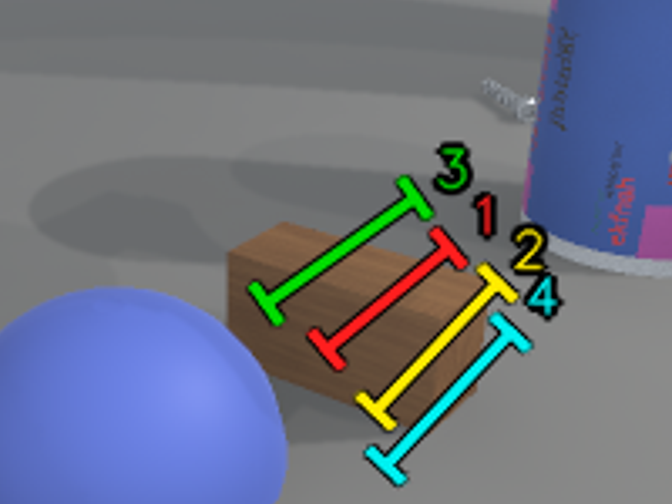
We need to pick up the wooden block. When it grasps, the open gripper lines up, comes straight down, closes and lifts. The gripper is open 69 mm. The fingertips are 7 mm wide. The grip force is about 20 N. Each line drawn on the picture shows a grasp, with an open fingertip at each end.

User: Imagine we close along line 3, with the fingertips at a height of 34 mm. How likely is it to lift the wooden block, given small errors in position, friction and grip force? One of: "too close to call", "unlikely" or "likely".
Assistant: unlikely
